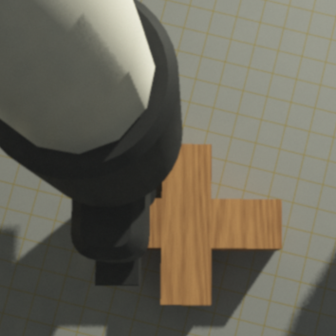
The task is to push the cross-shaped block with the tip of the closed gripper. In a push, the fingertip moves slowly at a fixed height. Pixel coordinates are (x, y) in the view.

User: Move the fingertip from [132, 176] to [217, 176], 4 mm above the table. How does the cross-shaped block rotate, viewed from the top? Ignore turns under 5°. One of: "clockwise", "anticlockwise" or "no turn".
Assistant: clockwise

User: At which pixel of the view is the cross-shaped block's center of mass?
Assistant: [186, 225]

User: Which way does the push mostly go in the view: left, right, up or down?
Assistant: right
